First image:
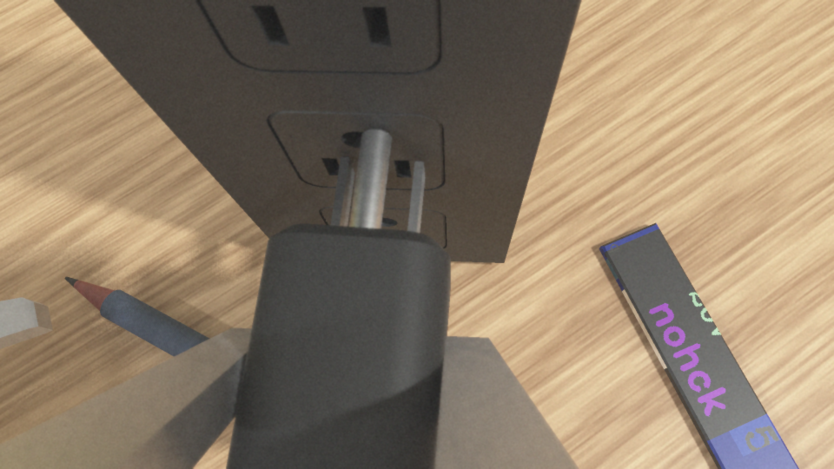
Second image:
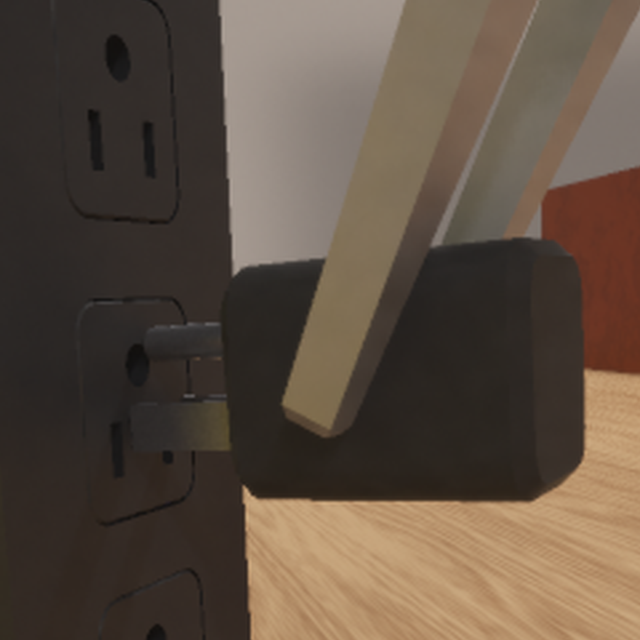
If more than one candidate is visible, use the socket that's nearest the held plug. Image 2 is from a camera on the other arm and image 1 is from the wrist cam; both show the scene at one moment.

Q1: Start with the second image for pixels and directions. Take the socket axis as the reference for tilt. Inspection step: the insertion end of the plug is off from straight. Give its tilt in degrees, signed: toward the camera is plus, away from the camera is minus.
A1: -2°

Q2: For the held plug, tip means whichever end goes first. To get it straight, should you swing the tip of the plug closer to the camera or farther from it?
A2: closer

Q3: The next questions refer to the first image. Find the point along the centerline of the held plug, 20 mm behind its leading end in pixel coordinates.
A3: (366, 266)

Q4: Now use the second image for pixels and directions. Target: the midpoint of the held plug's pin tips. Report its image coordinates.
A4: (154, 387)

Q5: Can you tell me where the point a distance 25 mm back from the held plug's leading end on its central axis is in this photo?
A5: (312, 379)

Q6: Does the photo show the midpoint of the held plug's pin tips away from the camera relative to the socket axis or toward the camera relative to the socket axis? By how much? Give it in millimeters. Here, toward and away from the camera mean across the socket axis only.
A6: 3.0 mm away

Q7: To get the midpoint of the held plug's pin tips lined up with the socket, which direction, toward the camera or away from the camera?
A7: Toward

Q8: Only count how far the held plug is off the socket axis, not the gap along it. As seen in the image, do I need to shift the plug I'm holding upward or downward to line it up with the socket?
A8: downward

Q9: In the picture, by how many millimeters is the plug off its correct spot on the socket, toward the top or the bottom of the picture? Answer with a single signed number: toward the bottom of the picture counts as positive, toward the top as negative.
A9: -2.9 mm

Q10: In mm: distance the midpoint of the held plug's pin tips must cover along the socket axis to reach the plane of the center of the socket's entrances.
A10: 0.4 mm

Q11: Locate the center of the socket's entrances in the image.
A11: (140, 407)

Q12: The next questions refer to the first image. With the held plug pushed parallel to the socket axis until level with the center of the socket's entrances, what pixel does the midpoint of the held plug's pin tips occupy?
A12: (381, 149)

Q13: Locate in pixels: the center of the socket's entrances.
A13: (363, 155)

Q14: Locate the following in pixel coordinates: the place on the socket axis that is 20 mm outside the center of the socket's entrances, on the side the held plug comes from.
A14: (353, 268)

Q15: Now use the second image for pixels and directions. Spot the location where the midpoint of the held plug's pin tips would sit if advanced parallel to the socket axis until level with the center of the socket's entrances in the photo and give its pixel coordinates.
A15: (152, 387)

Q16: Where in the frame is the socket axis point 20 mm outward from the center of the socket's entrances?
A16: (268, 407)

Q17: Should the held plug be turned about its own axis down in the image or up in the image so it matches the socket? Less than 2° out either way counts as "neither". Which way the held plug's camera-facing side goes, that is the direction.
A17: neither

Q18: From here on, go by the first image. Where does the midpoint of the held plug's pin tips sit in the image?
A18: (381, 151)

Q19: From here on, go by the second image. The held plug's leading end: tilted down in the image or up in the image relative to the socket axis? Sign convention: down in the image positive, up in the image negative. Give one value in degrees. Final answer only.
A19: +2

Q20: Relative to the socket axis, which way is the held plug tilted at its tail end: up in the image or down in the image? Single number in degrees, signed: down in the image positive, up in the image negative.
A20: -2

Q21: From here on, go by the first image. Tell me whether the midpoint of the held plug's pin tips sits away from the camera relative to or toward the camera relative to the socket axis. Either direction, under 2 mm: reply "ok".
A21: Toward

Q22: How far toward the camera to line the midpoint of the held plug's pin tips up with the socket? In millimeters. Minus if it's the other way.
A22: -3.1
